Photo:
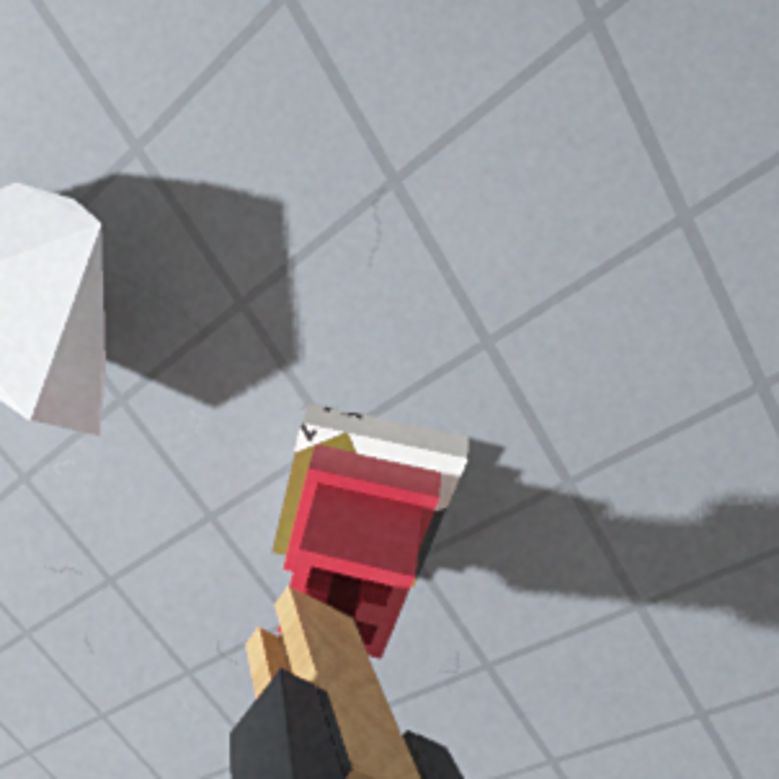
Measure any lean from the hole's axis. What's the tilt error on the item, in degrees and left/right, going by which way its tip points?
16° left
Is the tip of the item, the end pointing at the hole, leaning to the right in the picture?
No
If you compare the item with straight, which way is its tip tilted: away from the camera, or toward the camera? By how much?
Away from the camera, 12 degrees
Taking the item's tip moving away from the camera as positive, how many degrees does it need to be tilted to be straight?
-12°
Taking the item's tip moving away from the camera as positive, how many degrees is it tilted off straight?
12°
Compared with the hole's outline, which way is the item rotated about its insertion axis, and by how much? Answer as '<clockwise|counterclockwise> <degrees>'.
clockwise 23
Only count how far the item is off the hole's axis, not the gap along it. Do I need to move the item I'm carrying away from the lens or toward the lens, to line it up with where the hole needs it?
I need to move it toward the lens.
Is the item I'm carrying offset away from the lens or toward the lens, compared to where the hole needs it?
It's offset away from the lens.
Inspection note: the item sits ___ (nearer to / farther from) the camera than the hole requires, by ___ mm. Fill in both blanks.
Farther from, 3.1 mm
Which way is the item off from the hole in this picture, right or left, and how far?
Left, 5.5 mm
